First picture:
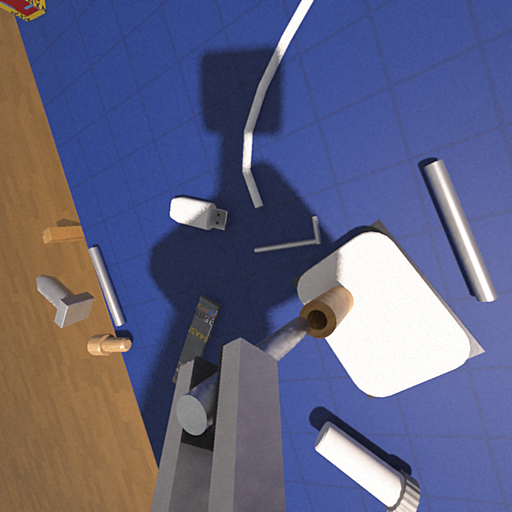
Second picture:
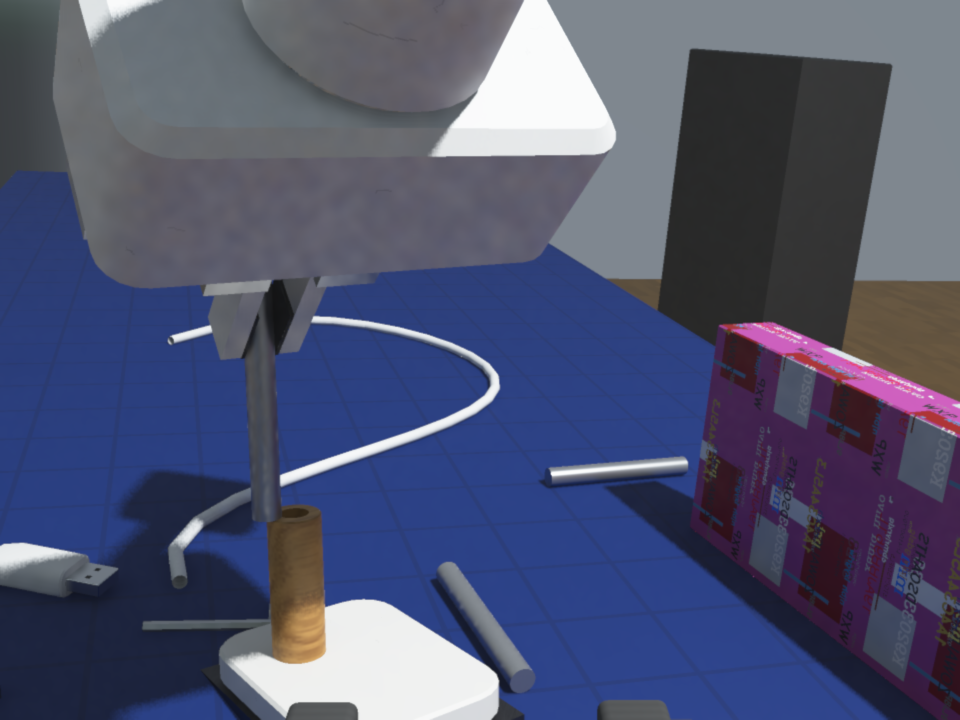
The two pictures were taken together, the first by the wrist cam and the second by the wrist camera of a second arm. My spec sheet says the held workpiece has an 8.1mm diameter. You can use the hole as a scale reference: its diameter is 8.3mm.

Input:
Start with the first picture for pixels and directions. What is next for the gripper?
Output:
Move the held workpiece 7 mm right and 4 mm up in the image. Then guide it straight in.
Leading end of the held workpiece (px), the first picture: [300, 326]
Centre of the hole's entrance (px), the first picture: [317, 320]
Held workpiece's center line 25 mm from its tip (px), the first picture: [275, 346]
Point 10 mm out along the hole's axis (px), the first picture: [309, 326]
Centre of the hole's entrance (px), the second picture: [293, 513]
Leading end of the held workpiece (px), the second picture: [267, 517]
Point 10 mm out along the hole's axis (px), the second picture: [292, 478]
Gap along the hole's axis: 0 mm
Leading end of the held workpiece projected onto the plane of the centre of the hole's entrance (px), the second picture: [267, 517]
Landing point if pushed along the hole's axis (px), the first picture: [300, 326]
